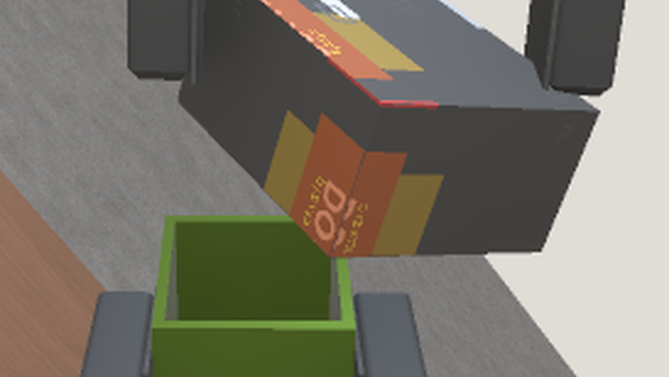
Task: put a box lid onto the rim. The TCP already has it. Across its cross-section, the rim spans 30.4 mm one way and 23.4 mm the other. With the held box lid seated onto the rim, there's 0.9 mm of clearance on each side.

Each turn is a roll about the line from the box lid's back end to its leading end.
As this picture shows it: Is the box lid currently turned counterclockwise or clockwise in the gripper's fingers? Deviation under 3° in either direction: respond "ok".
counterclockwise
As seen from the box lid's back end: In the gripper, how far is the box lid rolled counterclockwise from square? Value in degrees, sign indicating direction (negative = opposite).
31.1
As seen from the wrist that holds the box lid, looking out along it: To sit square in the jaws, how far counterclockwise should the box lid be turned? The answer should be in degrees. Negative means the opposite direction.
-31.1
